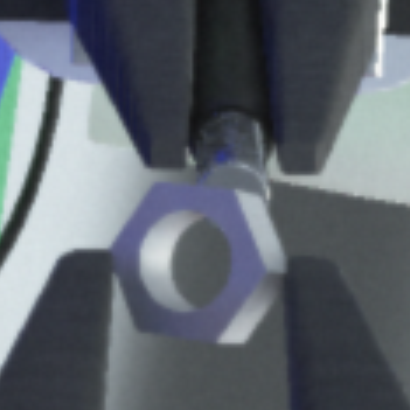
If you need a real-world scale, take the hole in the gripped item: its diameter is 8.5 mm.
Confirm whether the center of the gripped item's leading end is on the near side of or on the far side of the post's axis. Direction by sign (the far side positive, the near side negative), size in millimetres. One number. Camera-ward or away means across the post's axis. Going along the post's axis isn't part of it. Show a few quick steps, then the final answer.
Leading end at [214, 264], post at [232, 198]
Gap along the axis ≈ 25.9 mm
Pushed straight on, it lands at [214, 165]
Its miss has a component of 33.3 px to the near side
Scale that way ≈ 9.0 px/mm
Offset = 33.3 / 9.0 = 3.7 mm
So: -3.7

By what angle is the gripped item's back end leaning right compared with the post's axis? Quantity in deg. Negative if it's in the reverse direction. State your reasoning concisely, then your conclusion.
Leading end at [214, 264]
10 mm back along its center line: [170, 259]
If it were straight, that would be at [214, 312]
The difference has a component of 43.1 px left
At about 12.09 px/mm, that's 43.1 / 12.09 = 3.6 mm
Its back end leans asin(3.6 / 10) = 21° that way, so its leading end points right
So: -21

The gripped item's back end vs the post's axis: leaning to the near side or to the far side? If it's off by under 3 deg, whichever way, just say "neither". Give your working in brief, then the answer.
Leading end at [214, 264]
10 mm back along its center line: [170, 259]
If it were straight, that would be at [214, 312]
The difference has a component of 45.8 px to the near side
At about 11.2 px/mm, that's 45.8 / 11.2 = 4.1 mm
Its back end leans asin(4.1 / 10) = 24° that way, so its leading end points to the far side
So: near side
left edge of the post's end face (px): [196, 198]
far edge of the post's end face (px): [232, 232]
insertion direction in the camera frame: [0.04, -0.25, 0.97]
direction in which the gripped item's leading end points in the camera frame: [0.40, 0.18, 0.90]
